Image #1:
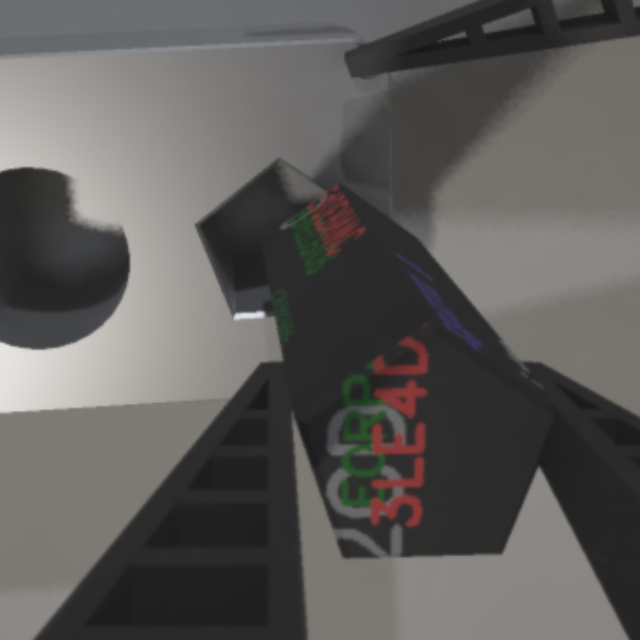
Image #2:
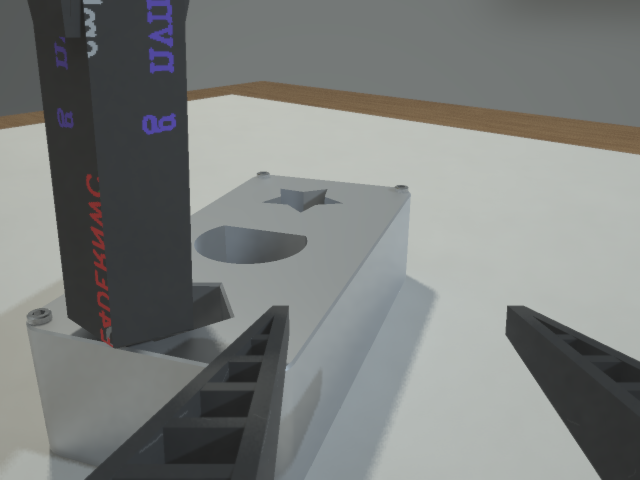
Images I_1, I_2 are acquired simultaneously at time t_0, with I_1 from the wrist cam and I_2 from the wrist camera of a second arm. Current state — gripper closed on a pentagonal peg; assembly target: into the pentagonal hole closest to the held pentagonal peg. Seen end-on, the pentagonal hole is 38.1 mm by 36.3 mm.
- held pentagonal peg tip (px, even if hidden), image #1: x=338, y=262
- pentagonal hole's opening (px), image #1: x=283, y=246
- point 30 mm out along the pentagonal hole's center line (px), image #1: x=292, y=289
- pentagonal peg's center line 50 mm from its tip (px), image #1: x=369, y=331
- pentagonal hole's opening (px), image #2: x=172, y=306
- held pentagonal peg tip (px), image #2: x=137, y=316
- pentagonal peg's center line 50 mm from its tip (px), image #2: x=126, y=149
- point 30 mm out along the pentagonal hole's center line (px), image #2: x=164, y=214
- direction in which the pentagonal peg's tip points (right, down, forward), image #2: [-0.05, 0.92, 0.39]
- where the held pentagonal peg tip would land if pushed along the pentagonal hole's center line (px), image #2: x=138, y=322
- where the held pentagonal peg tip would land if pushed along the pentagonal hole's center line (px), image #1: x=337, y=259
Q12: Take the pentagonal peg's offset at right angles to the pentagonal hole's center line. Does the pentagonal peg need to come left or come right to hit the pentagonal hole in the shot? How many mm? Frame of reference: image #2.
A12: Right, 10.5 mm
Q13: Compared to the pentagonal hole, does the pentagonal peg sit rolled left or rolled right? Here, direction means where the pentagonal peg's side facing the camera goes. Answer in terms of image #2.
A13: left
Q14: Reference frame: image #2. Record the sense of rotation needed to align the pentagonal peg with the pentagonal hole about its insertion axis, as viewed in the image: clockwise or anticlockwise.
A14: anticlockwise
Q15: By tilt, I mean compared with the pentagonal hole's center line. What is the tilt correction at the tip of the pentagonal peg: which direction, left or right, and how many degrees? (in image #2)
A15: Right, 2°
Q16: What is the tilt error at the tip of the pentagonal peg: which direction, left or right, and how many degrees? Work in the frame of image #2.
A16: Left, 2°
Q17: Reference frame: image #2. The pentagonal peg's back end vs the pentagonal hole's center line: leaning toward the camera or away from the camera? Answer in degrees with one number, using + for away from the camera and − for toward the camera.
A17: -2
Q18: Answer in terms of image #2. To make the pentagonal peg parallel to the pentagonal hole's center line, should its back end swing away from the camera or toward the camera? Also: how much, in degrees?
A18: away, 2°
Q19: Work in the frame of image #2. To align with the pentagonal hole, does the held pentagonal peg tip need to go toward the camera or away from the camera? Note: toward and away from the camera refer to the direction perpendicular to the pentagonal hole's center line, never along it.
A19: away
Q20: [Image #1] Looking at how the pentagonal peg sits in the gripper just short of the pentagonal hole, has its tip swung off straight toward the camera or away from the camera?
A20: Its tip has swung 3° away from the camera.
